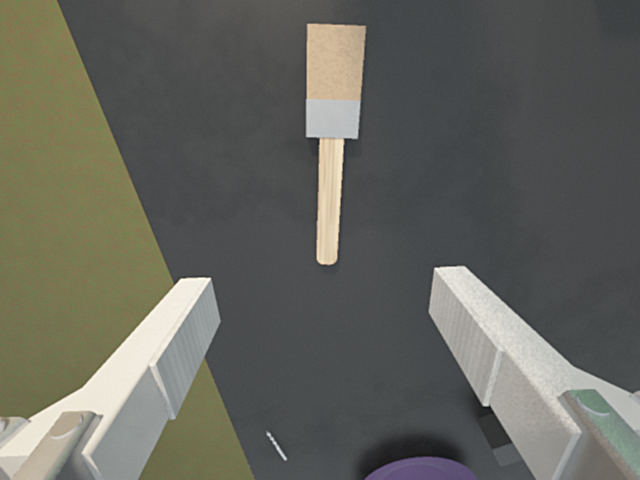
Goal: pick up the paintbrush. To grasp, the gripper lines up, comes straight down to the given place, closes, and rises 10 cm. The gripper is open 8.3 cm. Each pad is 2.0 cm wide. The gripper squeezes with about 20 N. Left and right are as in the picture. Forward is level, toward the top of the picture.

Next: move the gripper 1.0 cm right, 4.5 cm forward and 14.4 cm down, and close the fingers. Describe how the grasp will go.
It's held firmly, and lifts cleanly.
